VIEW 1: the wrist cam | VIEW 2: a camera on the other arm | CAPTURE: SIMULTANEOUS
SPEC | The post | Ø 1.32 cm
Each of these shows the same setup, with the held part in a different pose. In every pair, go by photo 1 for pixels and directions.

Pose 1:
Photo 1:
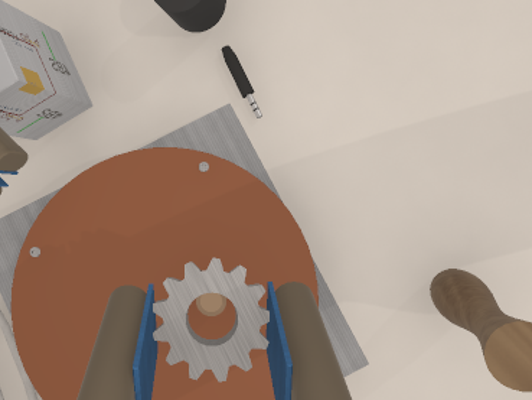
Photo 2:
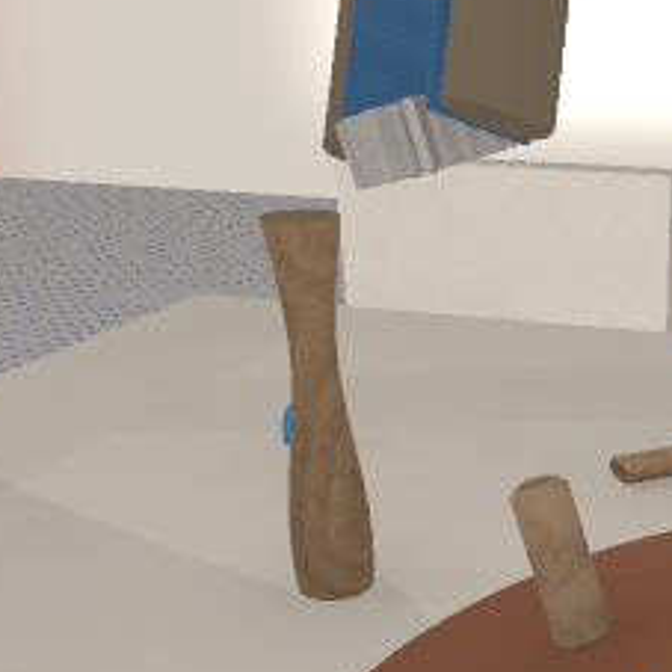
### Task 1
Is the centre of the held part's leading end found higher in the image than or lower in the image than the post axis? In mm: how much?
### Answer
0.0 mm

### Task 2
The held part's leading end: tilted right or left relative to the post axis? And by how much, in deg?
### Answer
0.0°

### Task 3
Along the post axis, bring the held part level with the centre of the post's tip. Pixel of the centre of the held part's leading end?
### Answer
[211, 301]

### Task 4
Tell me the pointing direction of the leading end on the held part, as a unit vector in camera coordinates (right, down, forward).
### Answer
[0.02, 0.12, 0.99]

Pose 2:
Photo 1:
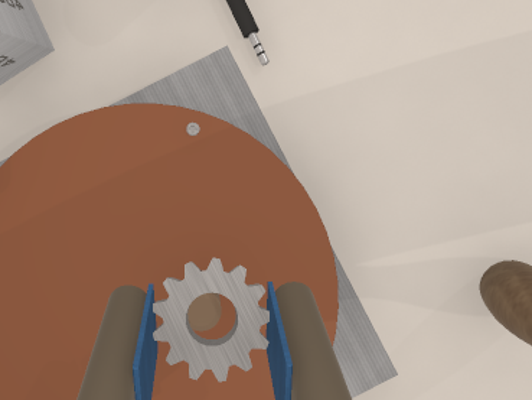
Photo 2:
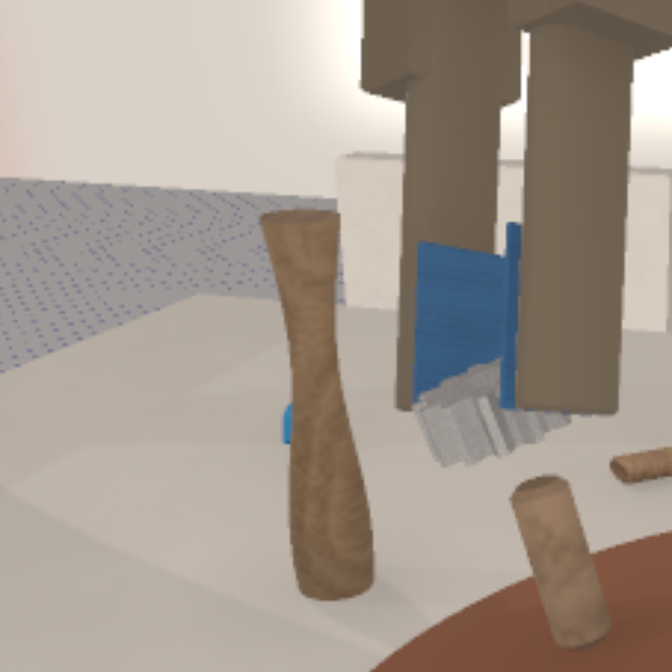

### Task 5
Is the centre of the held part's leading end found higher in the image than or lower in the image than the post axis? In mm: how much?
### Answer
1.0 mm higher

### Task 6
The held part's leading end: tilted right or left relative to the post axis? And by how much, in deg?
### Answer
0.2° right

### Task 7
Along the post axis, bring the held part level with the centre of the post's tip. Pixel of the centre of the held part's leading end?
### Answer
[211, 308]

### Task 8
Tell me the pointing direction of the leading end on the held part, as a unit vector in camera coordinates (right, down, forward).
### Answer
[0.02, 0.12, 0.99]

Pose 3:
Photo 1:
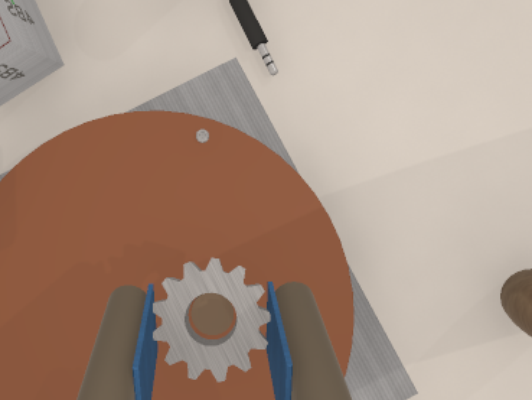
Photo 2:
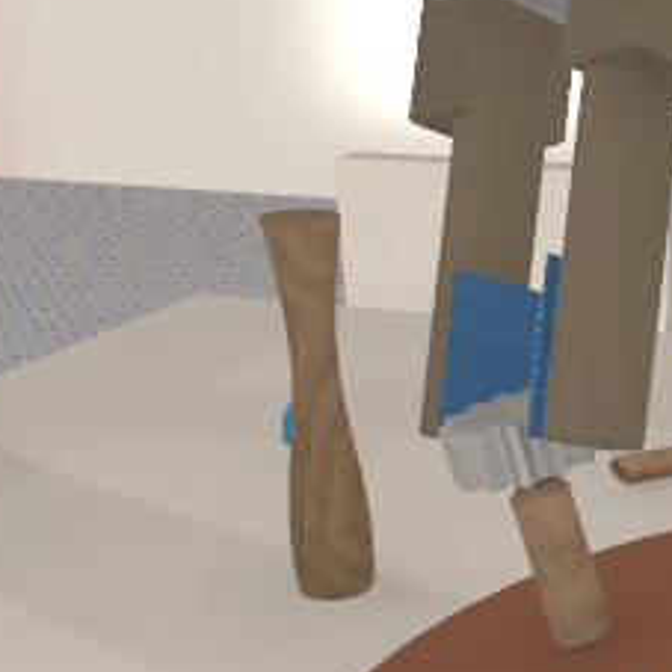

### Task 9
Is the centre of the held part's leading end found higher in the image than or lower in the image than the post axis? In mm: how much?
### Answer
0.1 mm higher

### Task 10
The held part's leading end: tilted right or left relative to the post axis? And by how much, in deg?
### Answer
2.2° right

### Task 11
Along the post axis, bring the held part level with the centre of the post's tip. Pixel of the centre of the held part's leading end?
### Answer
[212, 313]

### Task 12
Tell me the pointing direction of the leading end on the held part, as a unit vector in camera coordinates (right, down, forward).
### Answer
[0.06, 0.12, 0.99]

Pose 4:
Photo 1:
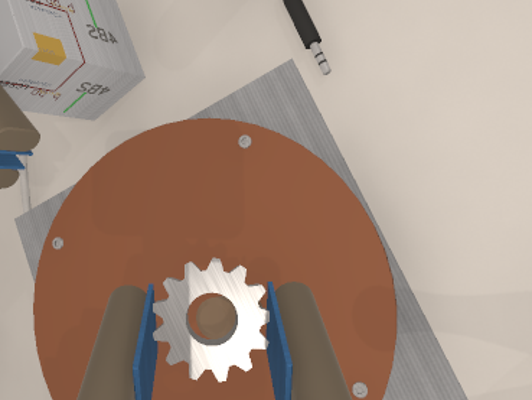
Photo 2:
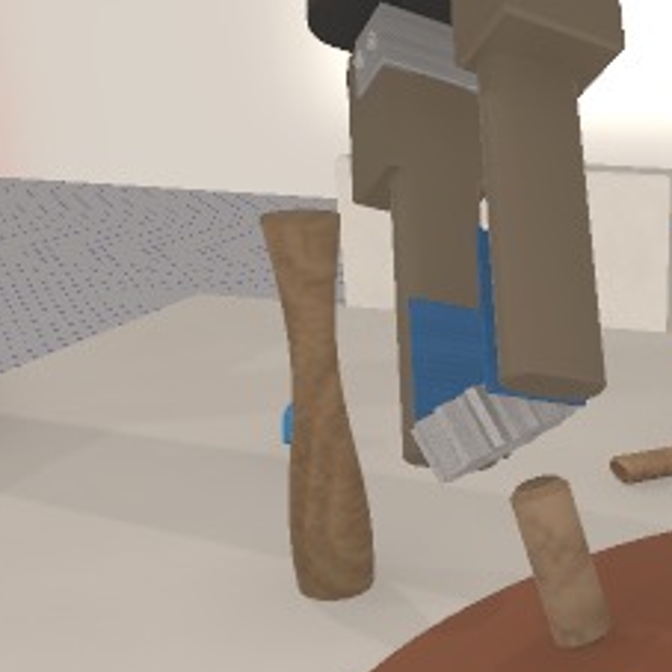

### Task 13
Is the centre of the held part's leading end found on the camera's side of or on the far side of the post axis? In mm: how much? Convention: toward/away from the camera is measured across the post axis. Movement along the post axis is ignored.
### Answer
3.1 mm to the camera's side

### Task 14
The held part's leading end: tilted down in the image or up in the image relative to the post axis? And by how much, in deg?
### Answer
5.1° up

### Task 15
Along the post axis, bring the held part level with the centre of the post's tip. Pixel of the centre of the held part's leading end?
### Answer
[221, 312]

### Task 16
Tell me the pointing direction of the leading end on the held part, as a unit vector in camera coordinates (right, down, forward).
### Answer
[0.02, 0.12, 0.99]
